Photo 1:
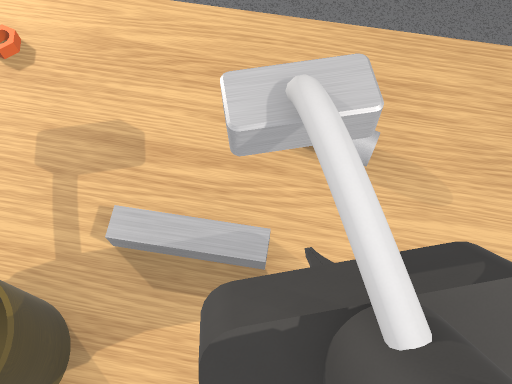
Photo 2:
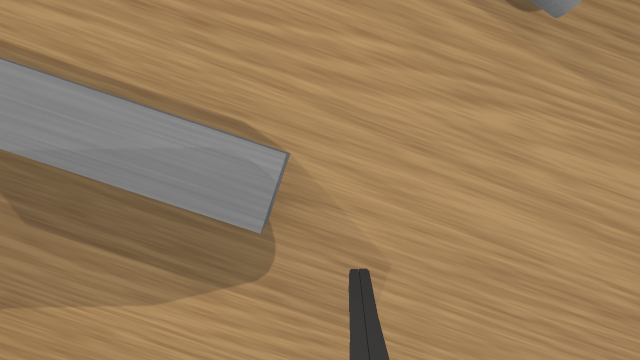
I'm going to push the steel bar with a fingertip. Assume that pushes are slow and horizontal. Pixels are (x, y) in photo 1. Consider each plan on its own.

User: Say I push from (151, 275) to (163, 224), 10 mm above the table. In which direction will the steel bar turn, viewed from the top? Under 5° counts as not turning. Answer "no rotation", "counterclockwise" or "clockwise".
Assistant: clockwise

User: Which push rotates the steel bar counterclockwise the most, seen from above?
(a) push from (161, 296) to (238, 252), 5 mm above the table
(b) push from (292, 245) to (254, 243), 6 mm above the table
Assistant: (a)

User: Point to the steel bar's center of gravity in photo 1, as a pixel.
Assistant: (190, 237)

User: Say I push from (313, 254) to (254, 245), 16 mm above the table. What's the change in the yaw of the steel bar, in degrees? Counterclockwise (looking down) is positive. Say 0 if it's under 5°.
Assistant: 0
